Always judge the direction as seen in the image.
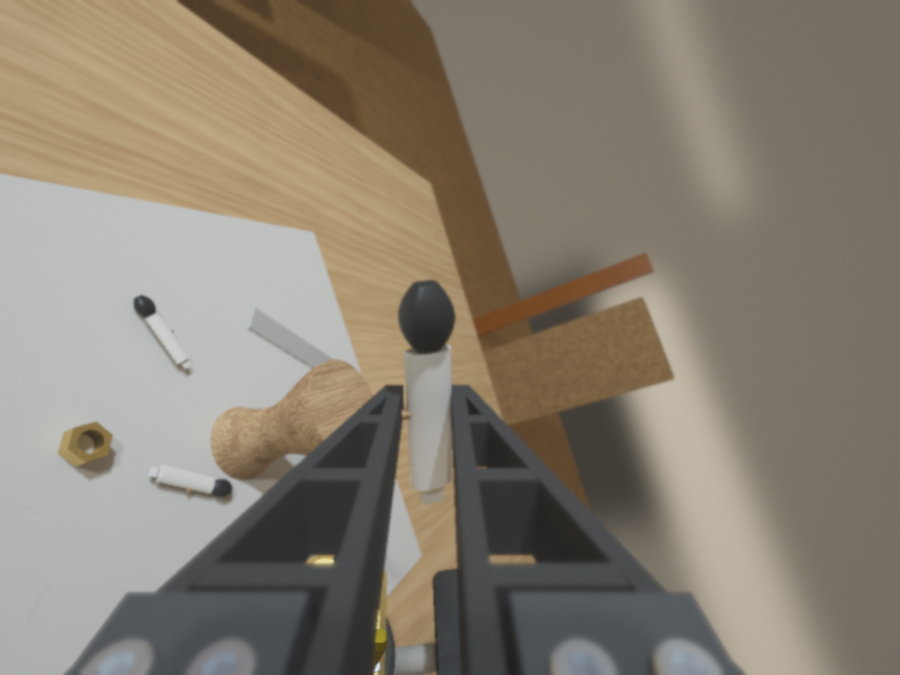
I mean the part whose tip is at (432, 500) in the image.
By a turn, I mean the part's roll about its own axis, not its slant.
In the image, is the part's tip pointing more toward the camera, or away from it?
Away
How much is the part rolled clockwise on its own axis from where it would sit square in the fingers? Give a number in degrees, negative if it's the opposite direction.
-20
